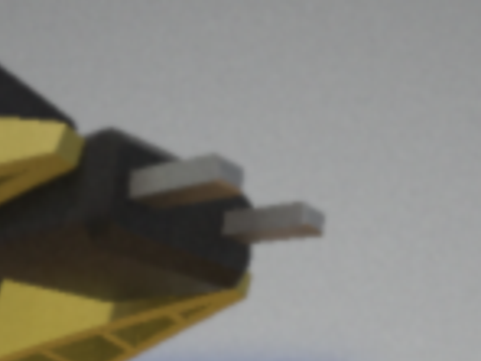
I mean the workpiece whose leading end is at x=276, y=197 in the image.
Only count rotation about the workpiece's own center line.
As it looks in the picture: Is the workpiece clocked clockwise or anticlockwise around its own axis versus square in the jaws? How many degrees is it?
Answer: Anticlockwise, 15°

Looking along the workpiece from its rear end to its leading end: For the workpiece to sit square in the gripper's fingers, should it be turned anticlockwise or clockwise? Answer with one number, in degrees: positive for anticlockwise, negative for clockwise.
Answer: 15

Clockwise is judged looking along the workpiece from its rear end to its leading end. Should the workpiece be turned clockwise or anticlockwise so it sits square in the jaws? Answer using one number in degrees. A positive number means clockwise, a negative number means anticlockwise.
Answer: -15

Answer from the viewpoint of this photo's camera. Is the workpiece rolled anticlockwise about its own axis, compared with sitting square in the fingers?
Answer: Yes
